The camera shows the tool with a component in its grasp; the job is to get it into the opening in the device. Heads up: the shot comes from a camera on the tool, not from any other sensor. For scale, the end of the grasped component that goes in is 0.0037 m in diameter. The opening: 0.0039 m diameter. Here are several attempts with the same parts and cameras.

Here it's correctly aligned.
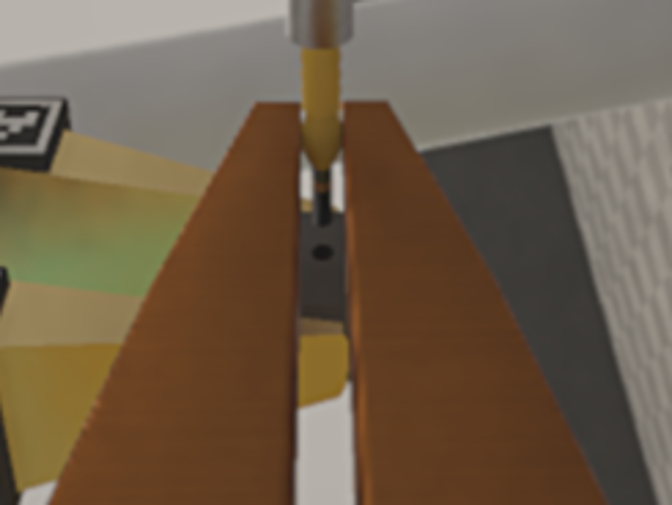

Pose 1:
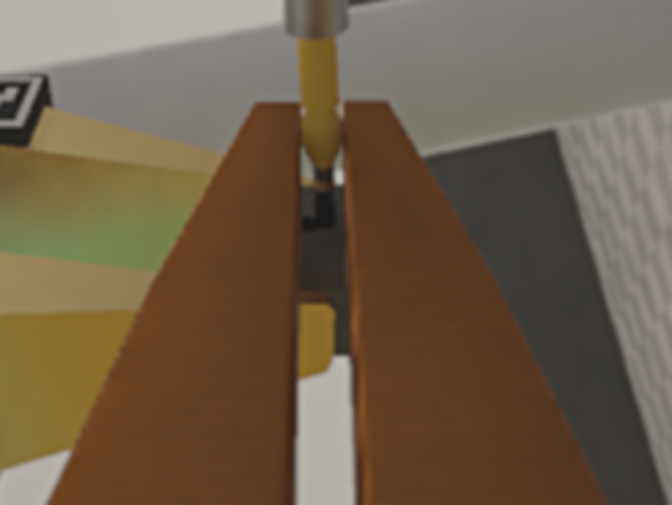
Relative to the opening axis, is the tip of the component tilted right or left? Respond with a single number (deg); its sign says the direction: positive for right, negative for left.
1
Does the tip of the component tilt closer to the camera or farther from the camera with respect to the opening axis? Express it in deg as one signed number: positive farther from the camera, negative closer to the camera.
-2
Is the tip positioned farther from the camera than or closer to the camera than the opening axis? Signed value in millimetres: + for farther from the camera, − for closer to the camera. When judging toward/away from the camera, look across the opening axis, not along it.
0
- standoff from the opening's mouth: 0 mm
